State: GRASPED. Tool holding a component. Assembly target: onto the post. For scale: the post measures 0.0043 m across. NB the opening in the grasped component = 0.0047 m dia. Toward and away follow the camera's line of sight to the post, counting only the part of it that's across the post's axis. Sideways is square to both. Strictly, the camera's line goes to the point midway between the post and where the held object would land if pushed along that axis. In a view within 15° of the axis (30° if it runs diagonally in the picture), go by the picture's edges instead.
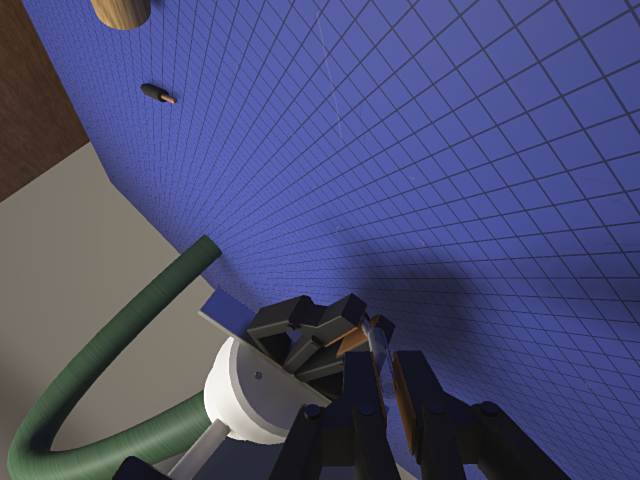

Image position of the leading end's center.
[376, 334]

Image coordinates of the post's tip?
[370, 335]

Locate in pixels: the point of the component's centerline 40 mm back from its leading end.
[388, 386]

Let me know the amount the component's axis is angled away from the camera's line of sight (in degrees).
25°

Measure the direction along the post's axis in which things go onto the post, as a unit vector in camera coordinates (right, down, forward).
[-0.05, -0.10, 0.99]

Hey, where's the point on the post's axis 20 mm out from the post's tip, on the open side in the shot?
[379, 353]

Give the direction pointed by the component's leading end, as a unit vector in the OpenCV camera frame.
[0.03, -0.19, 0.98]

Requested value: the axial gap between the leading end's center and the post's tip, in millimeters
2.4 mm

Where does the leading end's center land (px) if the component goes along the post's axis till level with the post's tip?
[375, 333]

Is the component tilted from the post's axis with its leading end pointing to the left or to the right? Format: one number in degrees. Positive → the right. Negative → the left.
6

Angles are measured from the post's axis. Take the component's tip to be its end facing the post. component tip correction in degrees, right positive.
-6

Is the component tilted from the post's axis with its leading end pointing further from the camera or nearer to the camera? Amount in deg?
Nearer, 2°
